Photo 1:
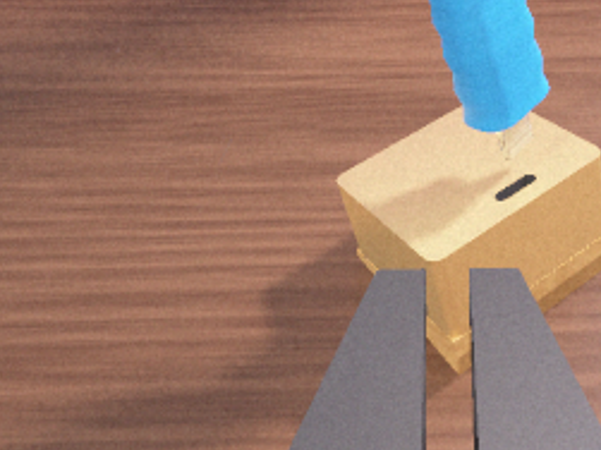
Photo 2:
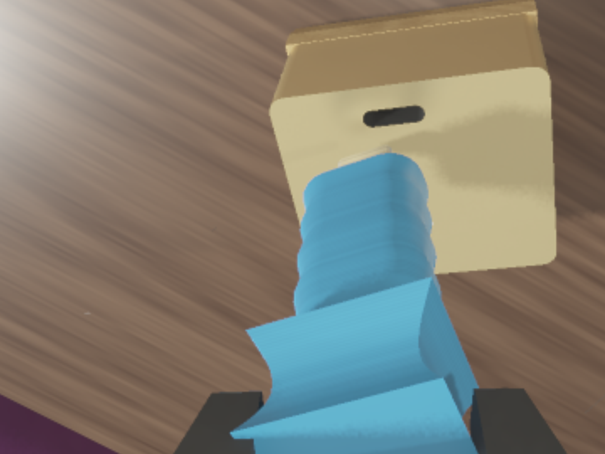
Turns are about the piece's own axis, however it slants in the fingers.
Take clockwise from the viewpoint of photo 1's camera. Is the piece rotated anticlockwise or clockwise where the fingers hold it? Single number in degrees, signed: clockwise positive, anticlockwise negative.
-20
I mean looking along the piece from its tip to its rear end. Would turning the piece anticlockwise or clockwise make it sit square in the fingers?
anticlockwise
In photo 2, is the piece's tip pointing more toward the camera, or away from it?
away
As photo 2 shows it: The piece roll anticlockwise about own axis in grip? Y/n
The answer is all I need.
yes
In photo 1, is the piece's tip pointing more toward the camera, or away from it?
away
